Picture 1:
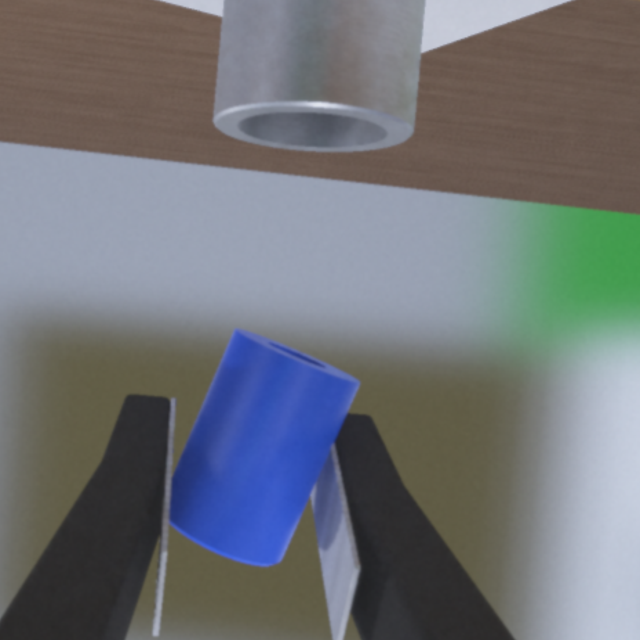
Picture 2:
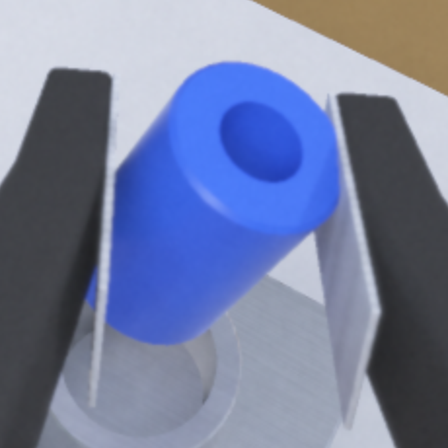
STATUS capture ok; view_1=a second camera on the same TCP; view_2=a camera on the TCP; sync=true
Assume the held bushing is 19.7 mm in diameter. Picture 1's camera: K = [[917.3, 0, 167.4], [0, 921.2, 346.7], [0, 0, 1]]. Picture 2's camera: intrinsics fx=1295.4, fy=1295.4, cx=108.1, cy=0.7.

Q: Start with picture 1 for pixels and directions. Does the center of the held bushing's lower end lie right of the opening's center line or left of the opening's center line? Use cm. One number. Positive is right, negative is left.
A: 0.08
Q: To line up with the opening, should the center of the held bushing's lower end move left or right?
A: Left
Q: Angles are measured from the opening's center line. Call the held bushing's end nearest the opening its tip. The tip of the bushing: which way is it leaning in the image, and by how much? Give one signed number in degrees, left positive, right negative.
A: -18°
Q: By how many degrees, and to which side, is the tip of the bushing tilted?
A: 18° to the right
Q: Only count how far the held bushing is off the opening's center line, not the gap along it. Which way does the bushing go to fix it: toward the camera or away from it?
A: Toward the camera, 1.0 mm.
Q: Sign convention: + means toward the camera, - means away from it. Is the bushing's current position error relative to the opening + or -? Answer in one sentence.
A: The error is -.
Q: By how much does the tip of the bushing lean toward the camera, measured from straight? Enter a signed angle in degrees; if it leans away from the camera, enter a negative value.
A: 4°
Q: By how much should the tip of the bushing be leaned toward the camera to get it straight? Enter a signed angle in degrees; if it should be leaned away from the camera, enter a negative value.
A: -4°
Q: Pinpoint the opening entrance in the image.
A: [311, 130]
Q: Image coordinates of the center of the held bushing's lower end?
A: [297, 355]
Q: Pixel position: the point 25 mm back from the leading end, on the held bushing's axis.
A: [230, 509]
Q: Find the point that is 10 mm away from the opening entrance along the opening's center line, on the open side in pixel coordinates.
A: [305, 200]
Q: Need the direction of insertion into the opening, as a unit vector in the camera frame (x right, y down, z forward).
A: [0.09, -1.00, -0.02]
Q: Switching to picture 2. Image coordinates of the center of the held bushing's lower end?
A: [150, 263]
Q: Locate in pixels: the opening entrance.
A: [139, 357]
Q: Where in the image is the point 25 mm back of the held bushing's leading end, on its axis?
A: [243, 161]
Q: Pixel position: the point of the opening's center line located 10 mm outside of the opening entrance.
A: [144, 333]
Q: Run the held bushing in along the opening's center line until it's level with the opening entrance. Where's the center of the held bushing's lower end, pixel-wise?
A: [132, 349]
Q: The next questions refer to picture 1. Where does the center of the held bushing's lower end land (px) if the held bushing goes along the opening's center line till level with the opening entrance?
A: [317, 132]
